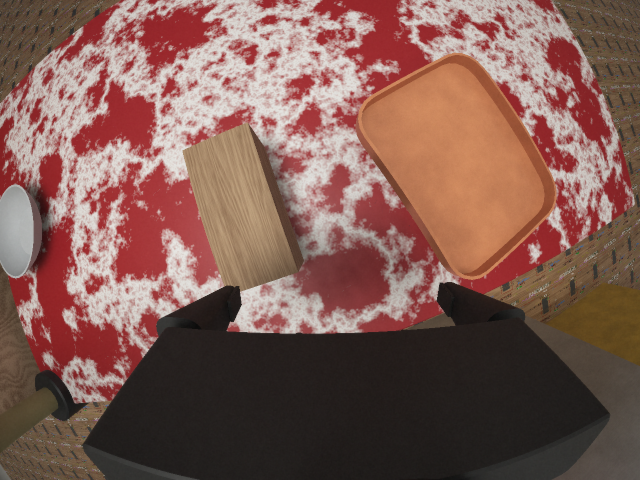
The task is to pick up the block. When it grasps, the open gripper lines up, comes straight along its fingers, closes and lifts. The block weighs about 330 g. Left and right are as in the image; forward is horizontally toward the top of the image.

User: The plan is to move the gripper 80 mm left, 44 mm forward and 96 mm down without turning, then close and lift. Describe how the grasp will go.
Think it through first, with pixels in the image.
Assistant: Open fingertips: [181, 216] and [295, 213]
Their height above the table: 56 mm
Way in: clear.
The fingers overlap it by 23 mm from their tips.
Width at the pads: 64 mm
Once gripped, the pads press on it about 15° from head-on.
Weight: about 330 g
Center of mass: [247, 210]
The pads can hold that.
Answer: It's held firmly, and lifts cleanly.

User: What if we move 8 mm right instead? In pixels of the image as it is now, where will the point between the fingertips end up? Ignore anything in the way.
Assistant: [356, 295]

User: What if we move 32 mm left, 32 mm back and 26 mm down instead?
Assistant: [284, 337]
